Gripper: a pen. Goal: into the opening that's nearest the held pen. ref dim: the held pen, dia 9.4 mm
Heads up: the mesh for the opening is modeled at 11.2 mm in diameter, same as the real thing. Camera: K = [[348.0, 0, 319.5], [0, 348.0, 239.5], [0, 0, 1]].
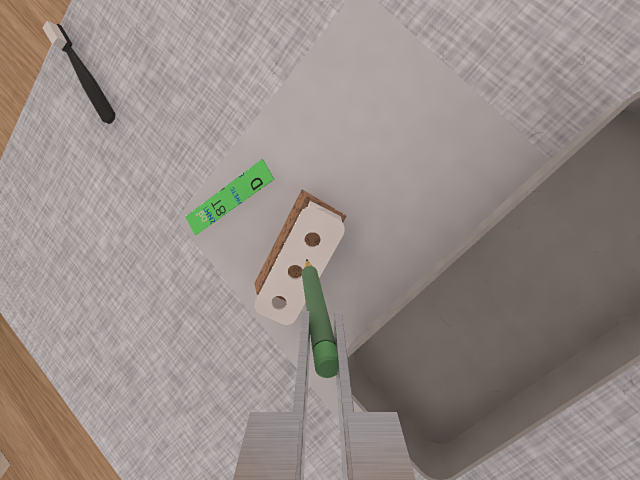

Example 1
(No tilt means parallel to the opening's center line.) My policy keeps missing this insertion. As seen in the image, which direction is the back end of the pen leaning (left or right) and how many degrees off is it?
Right, 6 degrees

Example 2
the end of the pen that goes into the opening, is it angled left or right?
left

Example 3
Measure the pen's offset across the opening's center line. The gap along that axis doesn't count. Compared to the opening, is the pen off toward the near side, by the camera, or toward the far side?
Toward the far side, 9 mm.

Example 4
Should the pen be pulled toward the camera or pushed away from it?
pulled

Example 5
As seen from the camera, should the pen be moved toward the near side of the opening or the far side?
near

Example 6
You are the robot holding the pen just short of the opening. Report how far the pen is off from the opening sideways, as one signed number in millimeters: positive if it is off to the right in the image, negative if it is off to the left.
-3 mm
